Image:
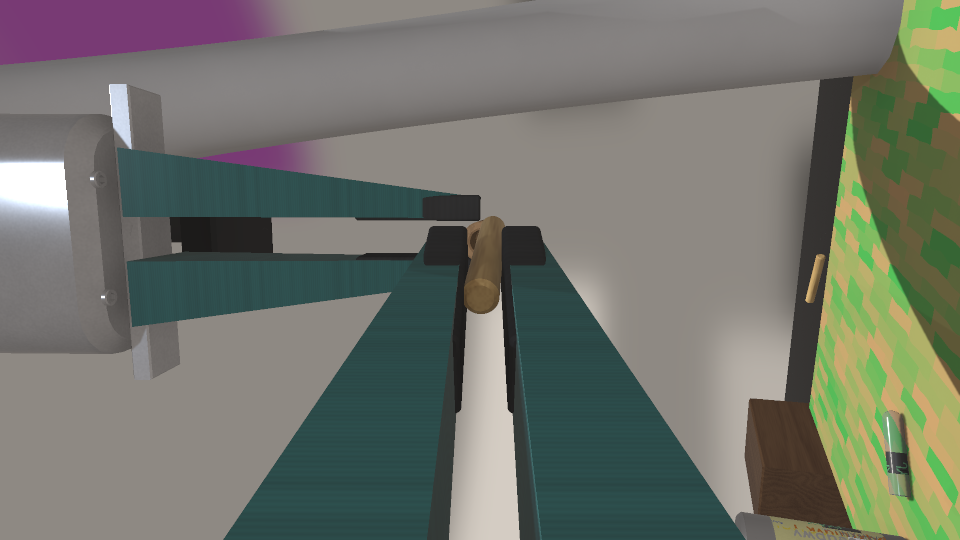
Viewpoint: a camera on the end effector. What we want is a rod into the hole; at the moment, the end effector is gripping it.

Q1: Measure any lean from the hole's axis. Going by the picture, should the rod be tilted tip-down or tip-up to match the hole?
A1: tip-down
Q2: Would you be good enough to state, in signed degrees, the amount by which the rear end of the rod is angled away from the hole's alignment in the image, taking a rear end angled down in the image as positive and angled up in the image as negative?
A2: +10°
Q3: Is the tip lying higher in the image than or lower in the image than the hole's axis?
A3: Higher
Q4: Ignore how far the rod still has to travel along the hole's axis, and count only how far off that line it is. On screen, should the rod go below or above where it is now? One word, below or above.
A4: below
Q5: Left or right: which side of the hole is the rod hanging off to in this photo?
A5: right
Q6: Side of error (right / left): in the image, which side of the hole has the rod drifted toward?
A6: Right
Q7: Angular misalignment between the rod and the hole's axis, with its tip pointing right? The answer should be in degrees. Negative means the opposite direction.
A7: -3
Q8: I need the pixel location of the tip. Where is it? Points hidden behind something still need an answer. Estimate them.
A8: (493, 227)
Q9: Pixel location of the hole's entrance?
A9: (481, 241)
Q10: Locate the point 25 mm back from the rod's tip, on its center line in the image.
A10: (488, 253)
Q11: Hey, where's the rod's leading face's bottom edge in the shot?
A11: (493, 235)
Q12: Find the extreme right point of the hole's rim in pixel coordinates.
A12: (493, 241)
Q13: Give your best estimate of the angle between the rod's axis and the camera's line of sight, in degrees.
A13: 13
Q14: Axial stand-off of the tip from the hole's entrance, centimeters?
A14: Hard to tell when looking along the axis: about 0.10 to 1.70 cm. A look from the side would help.
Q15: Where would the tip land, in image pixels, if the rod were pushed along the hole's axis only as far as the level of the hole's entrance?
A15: (496, 225)
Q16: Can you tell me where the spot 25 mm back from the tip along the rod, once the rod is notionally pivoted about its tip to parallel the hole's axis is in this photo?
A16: (482, 232)
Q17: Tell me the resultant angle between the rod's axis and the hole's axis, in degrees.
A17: 11
